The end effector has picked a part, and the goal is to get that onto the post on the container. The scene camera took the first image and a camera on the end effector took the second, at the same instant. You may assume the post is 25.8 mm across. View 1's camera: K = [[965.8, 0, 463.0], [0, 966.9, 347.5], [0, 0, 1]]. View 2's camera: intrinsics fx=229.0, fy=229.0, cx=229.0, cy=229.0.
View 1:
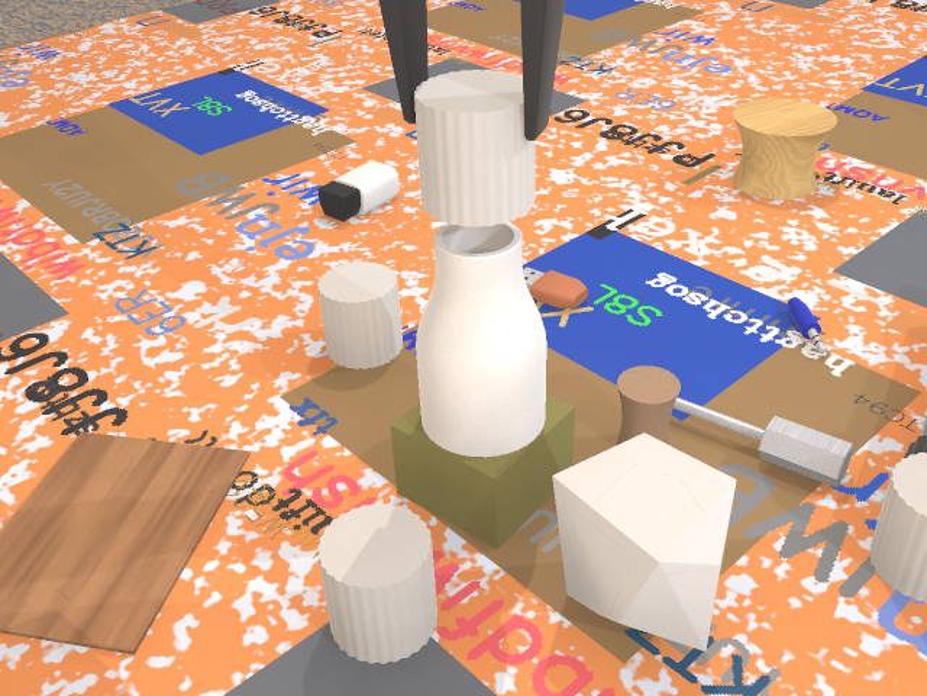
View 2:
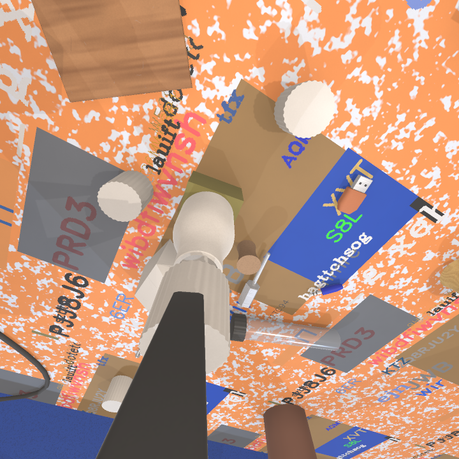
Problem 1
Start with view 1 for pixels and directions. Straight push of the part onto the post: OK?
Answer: Yes. It's lined up and straight, so slide it straight on.
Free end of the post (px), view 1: (477, 235)
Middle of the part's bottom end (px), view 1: (478, 200)
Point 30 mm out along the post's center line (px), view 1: (474, 137)
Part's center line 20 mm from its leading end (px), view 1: (476, 133)
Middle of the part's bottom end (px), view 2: (195, 287)
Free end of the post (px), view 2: (197, 271)
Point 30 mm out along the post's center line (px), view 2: (189, 319)
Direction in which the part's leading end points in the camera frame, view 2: [-0.01, -0.48, 0.88]
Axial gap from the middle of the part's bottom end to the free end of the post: 11.3 mm
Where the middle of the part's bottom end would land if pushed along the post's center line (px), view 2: (198, 272)
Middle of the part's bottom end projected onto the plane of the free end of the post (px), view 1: (479, 235)
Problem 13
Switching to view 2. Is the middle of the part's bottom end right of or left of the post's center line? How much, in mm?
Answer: 0.2 mm right
